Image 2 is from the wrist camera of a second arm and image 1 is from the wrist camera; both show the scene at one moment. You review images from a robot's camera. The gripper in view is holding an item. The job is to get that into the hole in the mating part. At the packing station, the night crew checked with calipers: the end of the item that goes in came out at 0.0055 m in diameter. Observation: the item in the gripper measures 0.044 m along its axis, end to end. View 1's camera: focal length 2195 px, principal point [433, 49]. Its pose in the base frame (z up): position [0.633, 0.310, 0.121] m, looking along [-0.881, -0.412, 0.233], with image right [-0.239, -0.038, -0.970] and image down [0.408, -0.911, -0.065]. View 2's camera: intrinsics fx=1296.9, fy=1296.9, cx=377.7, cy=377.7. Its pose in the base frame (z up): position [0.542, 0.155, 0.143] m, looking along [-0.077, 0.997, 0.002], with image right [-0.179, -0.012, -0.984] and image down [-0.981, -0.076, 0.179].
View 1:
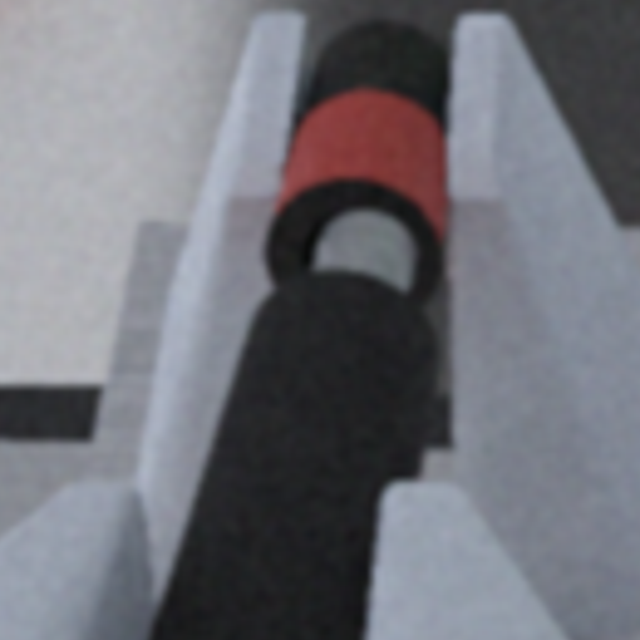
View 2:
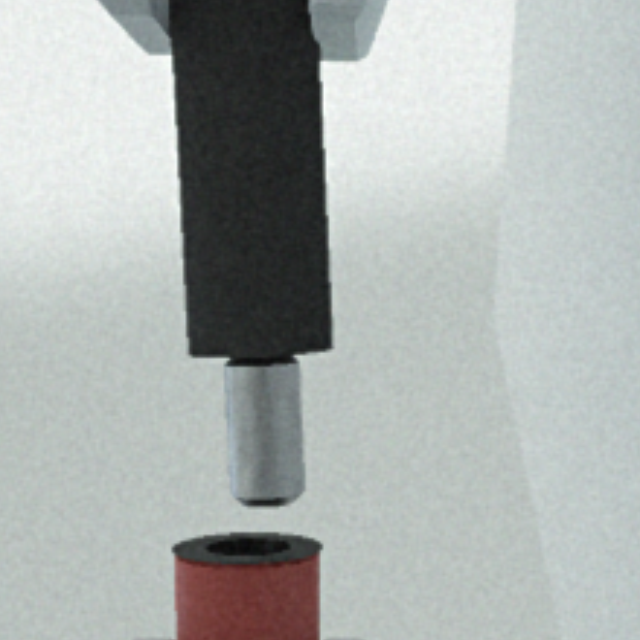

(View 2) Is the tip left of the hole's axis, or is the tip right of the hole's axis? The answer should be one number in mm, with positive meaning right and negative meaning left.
2
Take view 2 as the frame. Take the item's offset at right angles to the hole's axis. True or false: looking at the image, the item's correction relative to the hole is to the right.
False
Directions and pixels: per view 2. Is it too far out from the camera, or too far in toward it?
Too far out from the camera, 2 mm.
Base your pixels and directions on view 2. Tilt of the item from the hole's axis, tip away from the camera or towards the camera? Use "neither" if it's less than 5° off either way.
neither
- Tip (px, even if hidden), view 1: [369, 245]
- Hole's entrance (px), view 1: [353, 257]
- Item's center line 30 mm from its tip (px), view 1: [285, 587]
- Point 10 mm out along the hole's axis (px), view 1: [336, 347]
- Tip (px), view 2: [268, 502]
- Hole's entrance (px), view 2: [247, 547]
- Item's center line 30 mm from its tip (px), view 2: [247, 82]
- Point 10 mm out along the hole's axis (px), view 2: [246, 407]
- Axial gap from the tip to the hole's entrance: 3 mm
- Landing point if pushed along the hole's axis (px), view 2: [268, 540]
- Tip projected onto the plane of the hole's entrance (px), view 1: [373, 221]
